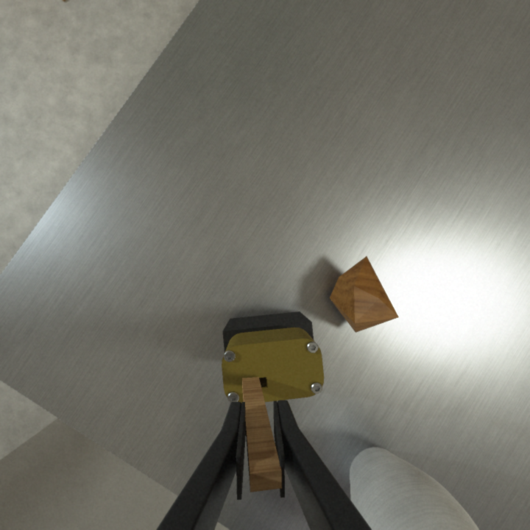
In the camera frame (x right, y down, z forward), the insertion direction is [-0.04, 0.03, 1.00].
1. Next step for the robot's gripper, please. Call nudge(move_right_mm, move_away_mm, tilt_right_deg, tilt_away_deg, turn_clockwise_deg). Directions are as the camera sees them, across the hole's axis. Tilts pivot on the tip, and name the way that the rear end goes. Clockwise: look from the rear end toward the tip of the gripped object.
nudge(4.7, 1.4, -5, 0, -4)

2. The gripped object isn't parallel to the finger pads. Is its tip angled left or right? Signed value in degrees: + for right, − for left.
-5

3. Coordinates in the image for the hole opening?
(258, 383)

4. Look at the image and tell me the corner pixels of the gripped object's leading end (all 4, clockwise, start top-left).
(242, 378), (258, 376), (258, 386), (242, 387)

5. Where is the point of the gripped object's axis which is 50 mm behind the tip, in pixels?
(258, 435)

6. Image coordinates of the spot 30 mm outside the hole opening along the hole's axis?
(258, 409)

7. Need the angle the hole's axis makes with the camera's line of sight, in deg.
23°

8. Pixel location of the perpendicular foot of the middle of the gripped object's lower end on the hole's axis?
(258, 384)

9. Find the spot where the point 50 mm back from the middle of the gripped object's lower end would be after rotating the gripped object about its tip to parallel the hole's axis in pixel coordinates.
(247, 435)

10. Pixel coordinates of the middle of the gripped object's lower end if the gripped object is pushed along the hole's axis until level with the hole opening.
(250, 380)
